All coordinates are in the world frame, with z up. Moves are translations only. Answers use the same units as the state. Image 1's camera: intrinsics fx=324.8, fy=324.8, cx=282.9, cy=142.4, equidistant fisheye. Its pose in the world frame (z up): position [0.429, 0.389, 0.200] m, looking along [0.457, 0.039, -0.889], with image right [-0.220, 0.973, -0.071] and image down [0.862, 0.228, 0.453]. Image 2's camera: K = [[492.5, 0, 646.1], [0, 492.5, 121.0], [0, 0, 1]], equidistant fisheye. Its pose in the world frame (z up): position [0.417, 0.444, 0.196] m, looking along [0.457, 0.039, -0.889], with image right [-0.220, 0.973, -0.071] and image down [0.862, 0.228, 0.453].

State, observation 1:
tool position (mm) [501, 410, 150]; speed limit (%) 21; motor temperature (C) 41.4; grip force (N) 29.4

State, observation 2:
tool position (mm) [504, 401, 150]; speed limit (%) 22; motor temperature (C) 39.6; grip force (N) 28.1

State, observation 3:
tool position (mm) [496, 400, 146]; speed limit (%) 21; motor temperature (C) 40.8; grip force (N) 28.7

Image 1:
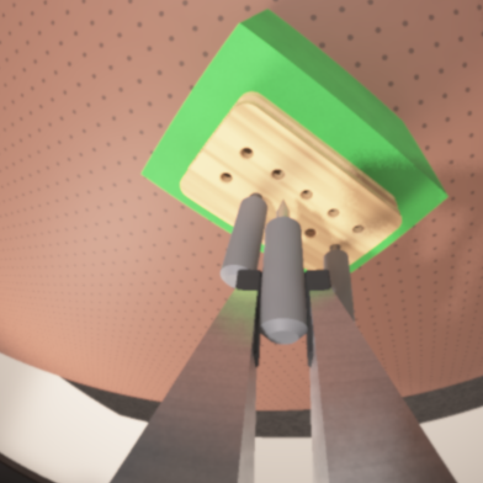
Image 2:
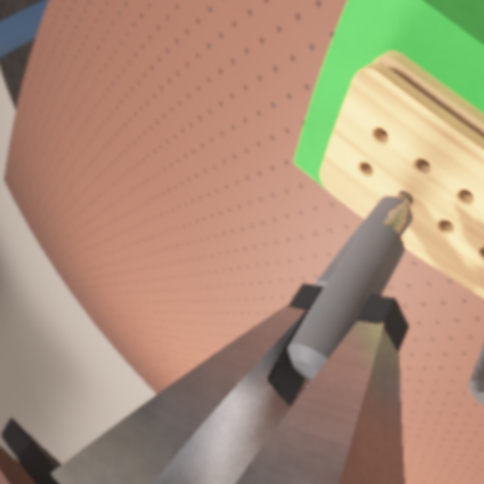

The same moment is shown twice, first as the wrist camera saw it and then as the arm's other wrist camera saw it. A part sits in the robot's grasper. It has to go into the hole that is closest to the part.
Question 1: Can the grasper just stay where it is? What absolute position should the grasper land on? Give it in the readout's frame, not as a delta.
[496, 400, 146]
